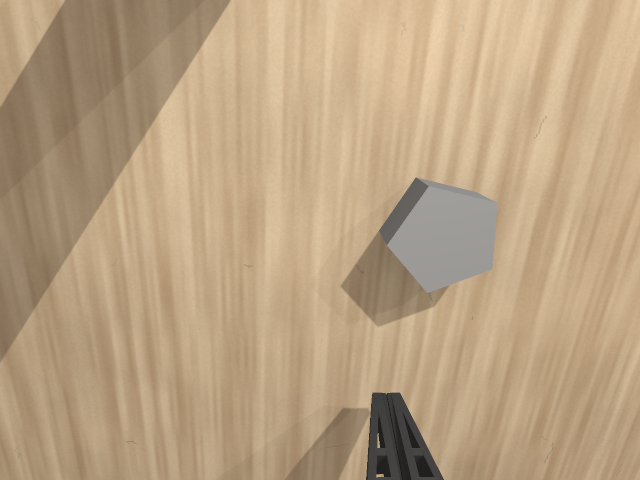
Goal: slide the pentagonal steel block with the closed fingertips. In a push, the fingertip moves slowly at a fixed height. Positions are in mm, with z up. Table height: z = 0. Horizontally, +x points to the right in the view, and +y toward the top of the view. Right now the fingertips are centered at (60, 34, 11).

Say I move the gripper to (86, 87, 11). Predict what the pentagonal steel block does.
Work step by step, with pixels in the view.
The push goes from (385, 396) to (478, 255).
In the view, it goes mostly up.
The center of mass is at (438, 233). Projected to the push's height, it's at (442, 236).
The push's line passes right of the center of mass.
Pushing up, right of the center of mass, turns it counterclockwise.
Answer: It slides, and turns counterclockwise by about 20° (seen from above).
